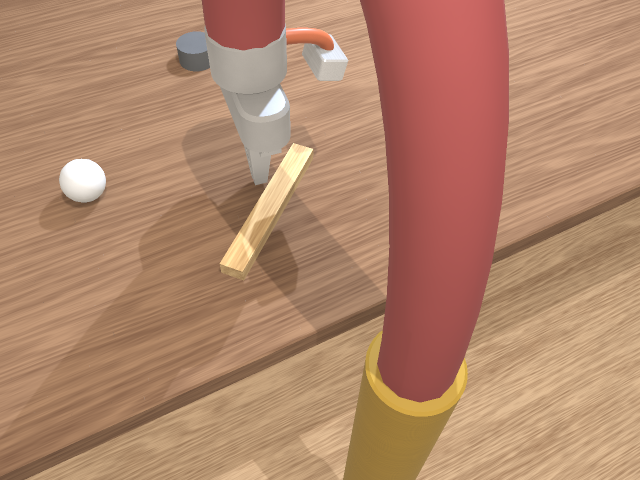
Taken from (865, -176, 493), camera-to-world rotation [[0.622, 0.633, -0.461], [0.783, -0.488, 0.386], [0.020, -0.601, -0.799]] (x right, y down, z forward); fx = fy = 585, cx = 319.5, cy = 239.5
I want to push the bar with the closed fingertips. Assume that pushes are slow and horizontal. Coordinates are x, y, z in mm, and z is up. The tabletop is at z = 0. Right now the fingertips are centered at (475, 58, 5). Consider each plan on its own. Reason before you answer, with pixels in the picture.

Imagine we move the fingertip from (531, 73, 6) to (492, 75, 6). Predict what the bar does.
Center of mass: (270, 206)
Path: (299, 203) to (280, 181)
Looking along the push, its line passes 30 mm right of the center of mass.
Pushing on the right turns it counterclockwise.
Answer: It slides, and turns counterclockwise by about 15° (seen from above).

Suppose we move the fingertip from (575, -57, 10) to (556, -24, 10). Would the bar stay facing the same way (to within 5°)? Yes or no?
Center of mass: (270, 206)
Path: (220, 290) to (237, 260)
The line of the push goes through the center of mass.
That leaves almost no lever to turn it.
Answer: Yes

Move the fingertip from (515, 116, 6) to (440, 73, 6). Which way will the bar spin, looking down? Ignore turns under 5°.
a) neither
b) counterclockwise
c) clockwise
Center of mass: (270, 206)
Path: (320, 176) to (252, 155)
Looking along the push, its line passes 64 mm right of the center of mass.
Pushing on the right turns it counterclockwise.
Answer: b

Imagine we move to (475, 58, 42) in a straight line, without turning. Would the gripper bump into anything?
Path of the gripper's tip: (259, 179) to (257, 156)
Height above the table: 5 mm to 42 mm
Nothing is in the way.
Answer: No

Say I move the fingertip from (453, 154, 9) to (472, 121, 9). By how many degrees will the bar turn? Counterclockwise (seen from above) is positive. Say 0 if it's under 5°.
Center of mass: (270, 206)
Path: (314, 131) to (302, 151)
The line of the push goes through the center of mass.
That leaves almost no lever to turn it.
Answer: 0
